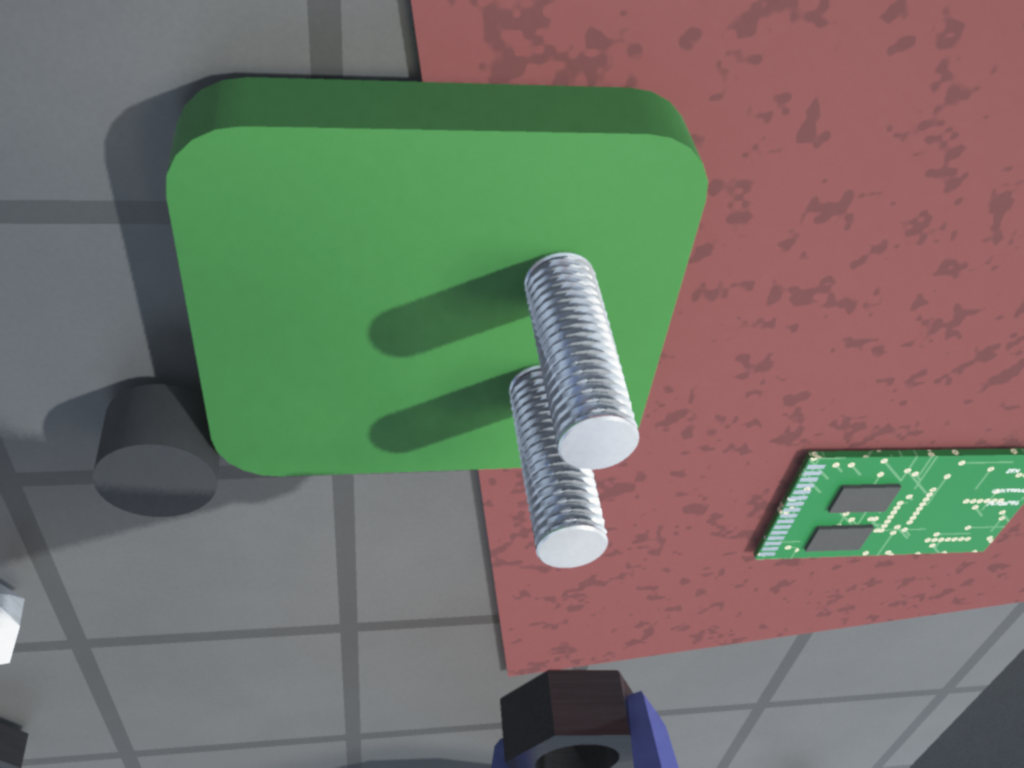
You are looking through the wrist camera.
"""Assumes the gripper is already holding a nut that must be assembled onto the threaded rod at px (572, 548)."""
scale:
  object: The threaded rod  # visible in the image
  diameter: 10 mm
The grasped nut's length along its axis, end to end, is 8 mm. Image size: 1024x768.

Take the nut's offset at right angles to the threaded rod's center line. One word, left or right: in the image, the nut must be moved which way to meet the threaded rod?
right

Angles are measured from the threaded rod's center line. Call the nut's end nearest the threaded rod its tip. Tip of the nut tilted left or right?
Right

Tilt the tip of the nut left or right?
Left

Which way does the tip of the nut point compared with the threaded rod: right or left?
Right

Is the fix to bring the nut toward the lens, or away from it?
Toward the lens, 11 mm.

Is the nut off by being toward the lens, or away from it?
Away from the lens, 11 mm.
